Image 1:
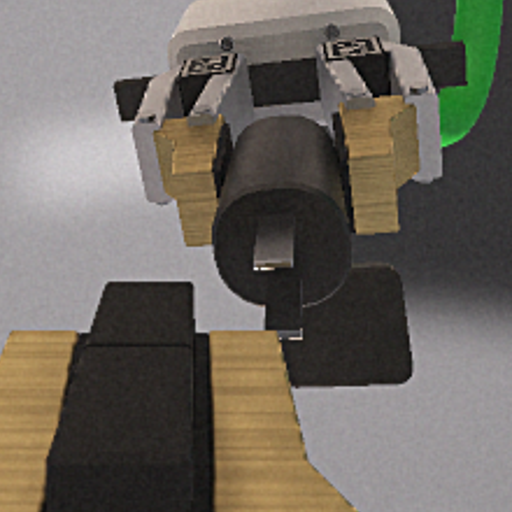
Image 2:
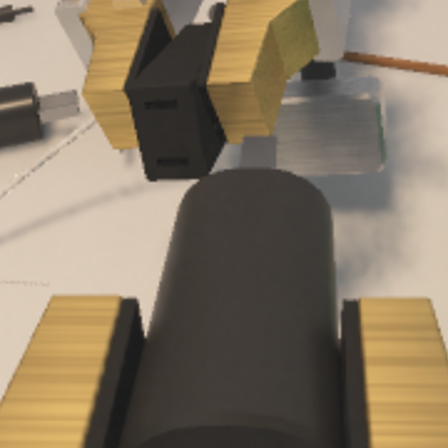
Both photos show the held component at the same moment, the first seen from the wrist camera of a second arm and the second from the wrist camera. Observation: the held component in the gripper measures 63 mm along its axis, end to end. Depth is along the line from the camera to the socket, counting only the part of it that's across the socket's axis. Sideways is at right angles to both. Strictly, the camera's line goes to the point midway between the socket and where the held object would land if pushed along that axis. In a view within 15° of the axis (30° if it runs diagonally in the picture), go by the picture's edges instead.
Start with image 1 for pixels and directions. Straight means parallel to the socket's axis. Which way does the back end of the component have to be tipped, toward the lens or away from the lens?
Away from the lens
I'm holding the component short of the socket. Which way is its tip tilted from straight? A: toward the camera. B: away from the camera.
B
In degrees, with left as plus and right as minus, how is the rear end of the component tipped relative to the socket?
-8°
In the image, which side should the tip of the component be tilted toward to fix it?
Right
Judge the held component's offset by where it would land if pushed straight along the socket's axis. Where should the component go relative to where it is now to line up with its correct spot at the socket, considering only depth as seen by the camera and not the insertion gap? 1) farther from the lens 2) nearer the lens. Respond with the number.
1
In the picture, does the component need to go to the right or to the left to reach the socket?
It needs to go to the left.
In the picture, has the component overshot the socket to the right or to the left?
It has overshot to the right.
